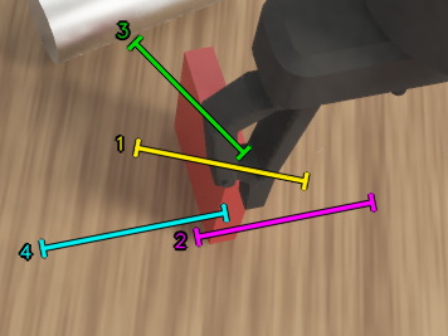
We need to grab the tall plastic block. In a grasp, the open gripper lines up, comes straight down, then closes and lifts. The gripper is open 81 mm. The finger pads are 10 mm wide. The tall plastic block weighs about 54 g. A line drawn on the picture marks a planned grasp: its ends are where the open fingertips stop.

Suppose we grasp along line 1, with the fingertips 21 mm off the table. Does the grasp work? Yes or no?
Yes
